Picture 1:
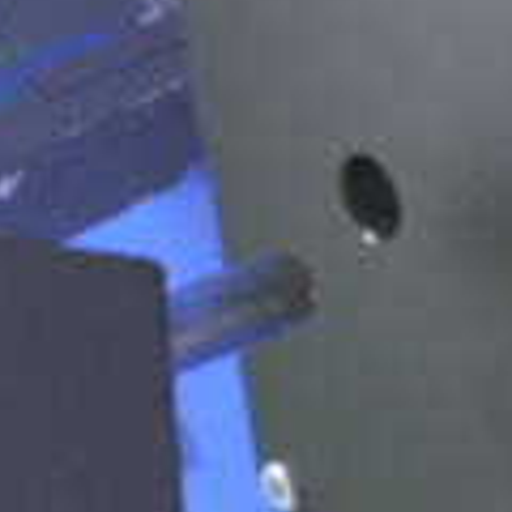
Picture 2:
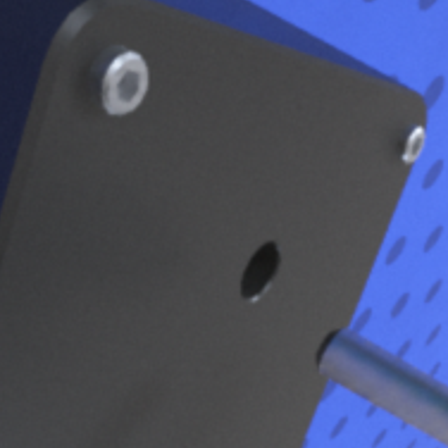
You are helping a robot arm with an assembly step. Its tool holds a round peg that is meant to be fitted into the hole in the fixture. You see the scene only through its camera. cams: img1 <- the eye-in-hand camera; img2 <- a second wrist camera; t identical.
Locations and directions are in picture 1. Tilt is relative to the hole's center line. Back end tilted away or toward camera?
toward
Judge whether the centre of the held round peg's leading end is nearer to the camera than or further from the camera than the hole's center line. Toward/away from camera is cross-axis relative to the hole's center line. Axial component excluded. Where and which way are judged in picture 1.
nearer
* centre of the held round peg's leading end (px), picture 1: [297, 283]
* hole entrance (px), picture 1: [369, 198]
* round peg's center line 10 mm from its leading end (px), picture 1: [179, 331]
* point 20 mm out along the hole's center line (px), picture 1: [129, 305]
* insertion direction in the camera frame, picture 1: [0.81, -0.41, 0.41]
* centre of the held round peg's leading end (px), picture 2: [324, 345]
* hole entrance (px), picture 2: [261, 271]
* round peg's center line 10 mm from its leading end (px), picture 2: [417, 398]
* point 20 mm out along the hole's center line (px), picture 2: [446, 368]
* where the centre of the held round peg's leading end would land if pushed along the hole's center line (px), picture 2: [240, 301]
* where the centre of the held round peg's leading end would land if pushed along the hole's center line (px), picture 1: [401, 235]
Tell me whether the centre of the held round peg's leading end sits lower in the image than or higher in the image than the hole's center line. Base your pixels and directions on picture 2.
lower
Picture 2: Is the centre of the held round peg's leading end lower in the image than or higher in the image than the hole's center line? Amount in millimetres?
lower, 3.6 mm
